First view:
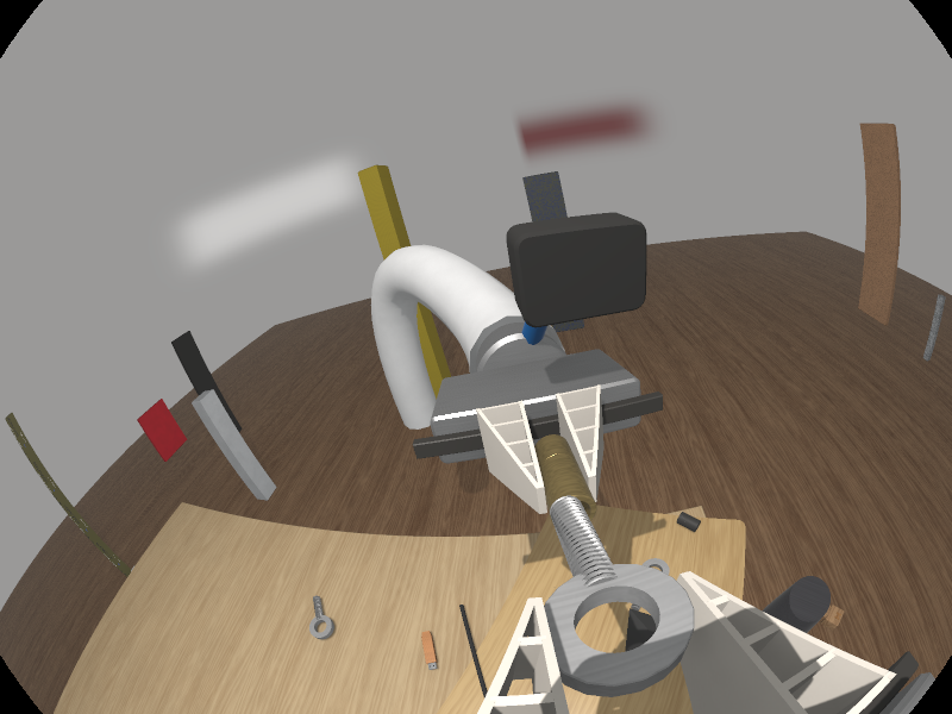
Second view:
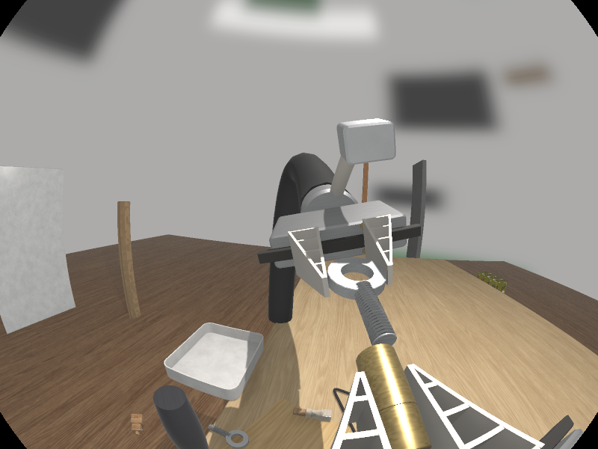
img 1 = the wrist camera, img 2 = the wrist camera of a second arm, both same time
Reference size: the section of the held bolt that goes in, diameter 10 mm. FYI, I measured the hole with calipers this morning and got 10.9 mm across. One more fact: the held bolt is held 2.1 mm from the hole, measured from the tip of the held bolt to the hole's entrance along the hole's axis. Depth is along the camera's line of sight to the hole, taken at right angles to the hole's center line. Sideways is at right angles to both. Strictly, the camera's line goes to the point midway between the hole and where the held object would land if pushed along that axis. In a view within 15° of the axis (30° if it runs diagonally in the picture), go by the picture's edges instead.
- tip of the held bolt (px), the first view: (565, 508)
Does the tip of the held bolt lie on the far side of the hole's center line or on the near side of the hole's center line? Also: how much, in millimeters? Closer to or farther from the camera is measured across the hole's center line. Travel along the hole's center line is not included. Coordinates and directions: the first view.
near side, 6 mm
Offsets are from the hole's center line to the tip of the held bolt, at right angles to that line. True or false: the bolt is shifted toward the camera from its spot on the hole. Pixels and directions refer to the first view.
True
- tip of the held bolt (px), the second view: (384, 342)
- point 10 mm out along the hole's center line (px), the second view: (369, 338)
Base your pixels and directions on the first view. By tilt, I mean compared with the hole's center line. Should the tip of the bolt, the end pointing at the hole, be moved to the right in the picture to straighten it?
Yes
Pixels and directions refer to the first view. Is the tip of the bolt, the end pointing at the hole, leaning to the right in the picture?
No
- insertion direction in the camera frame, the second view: [-0.02, 0.28, -0.96]
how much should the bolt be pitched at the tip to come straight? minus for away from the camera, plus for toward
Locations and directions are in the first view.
+4°
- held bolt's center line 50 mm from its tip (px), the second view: (354, 270)
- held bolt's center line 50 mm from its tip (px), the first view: (624, 644)
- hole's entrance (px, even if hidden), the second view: (375, 356)
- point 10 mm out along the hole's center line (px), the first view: (581, 535)
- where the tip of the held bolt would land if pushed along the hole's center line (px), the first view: (563, 504)
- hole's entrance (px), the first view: (574, 514)
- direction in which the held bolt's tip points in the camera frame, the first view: [-0.03, -0.18, 0.98]
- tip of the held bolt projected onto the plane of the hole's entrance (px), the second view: (386, 346)
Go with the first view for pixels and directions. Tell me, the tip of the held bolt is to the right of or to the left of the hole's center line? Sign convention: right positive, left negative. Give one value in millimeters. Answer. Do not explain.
-2
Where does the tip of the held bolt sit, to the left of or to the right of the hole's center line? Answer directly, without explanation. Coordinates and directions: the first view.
left
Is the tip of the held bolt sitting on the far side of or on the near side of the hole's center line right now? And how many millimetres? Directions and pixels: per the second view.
near side, 3 mm
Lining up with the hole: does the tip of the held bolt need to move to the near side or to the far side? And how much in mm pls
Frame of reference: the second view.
far side, 3 mm
